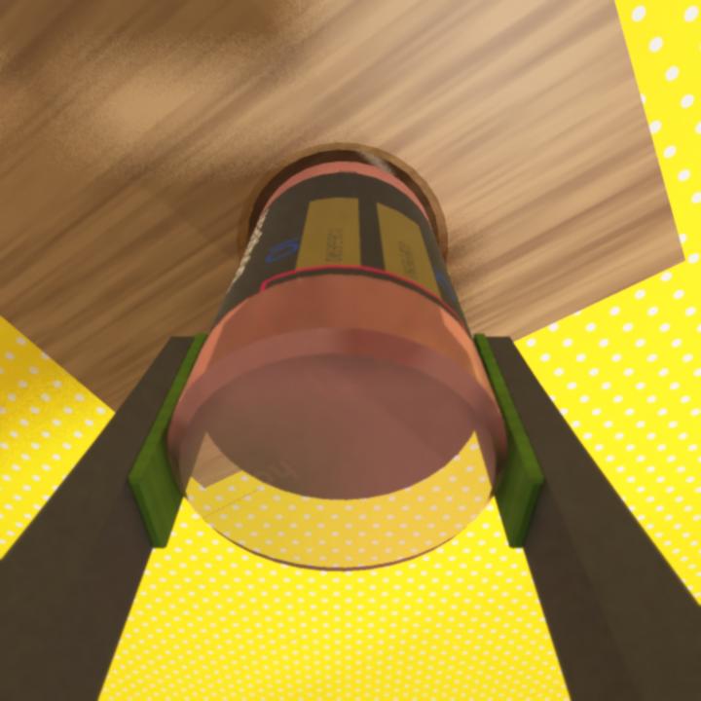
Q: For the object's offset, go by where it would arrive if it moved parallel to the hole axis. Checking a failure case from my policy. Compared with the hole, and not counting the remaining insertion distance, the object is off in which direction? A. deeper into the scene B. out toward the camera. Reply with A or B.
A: B
